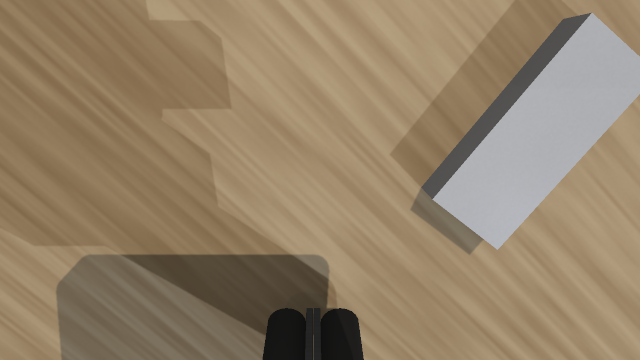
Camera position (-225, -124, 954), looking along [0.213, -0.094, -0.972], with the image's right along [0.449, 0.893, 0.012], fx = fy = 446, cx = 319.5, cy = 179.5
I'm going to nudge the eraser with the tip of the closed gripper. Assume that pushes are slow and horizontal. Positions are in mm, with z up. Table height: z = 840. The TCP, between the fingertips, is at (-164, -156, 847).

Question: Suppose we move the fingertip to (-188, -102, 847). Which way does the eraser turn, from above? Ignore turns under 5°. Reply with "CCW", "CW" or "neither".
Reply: CW

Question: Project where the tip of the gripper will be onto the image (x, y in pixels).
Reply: (460, 168)

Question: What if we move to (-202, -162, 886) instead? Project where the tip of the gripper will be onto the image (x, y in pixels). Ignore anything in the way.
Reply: (175, 299)
